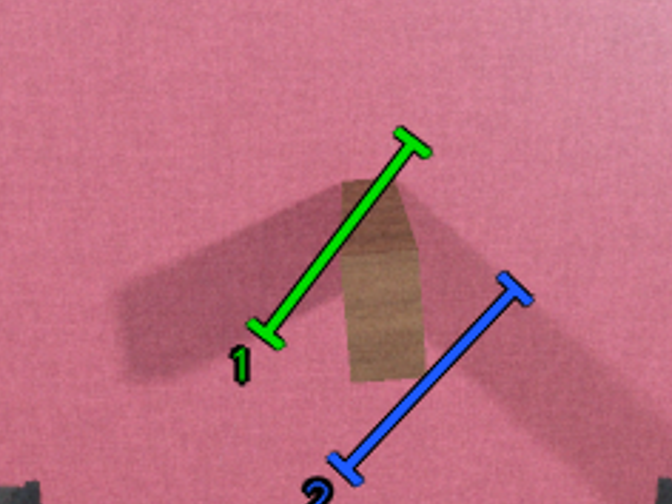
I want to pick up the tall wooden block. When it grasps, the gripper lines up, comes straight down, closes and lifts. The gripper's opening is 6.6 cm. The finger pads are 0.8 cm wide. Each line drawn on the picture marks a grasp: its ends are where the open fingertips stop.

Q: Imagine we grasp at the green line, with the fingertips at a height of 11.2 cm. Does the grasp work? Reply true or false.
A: false
